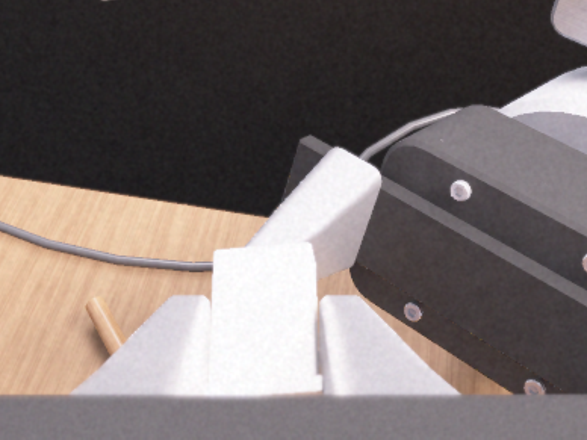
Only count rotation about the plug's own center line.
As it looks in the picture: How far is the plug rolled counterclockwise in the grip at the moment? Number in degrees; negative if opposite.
9

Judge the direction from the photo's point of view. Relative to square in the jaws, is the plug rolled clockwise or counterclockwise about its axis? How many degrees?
9° counterclockwise

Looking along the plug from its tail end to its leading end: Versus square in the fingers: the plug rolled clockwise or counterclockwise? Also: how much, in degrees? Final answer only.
9° counterclockwise
